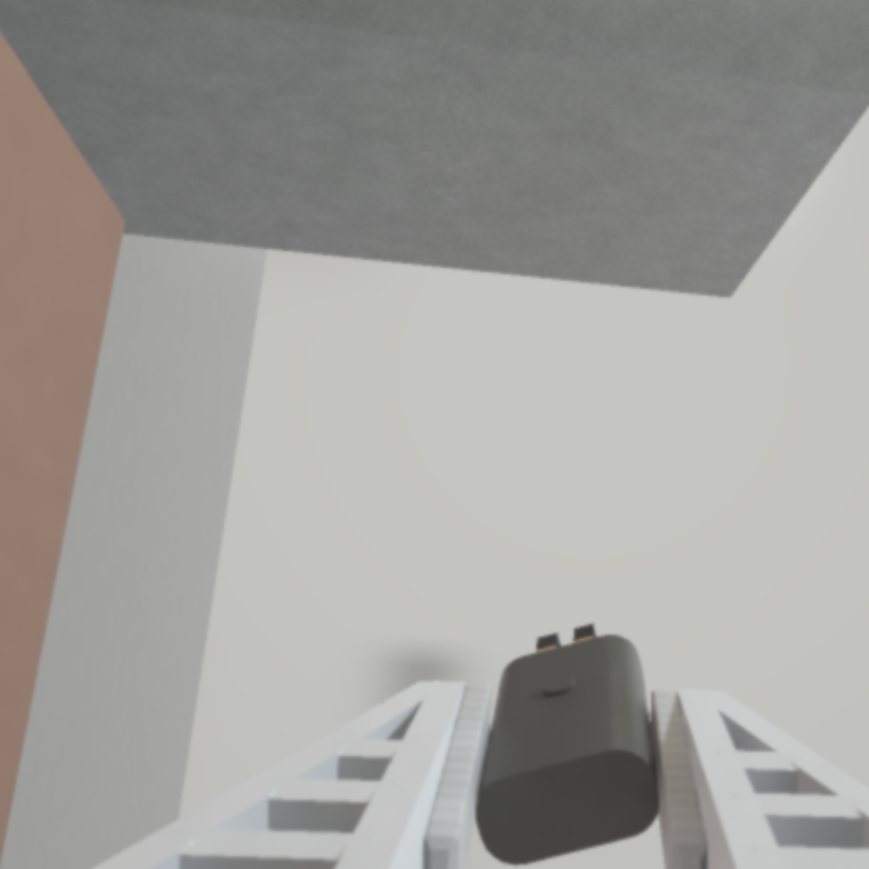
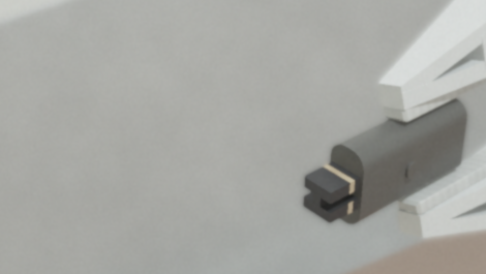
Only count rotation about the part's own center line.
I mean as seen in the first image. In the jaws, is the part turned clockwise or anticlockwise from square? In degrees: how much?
anticlockwise, 17°

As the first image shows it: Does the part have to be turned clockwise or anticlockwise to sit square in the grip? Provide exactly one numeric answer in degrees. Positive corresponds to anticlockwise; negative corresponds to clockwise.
-17

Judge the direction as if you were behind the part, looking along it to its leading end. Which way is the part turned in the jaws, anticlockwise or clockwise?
anticlockwise

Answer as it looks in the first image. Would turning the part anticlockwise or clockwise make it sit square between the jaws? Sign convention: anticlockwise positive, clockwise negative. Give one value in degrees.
-17
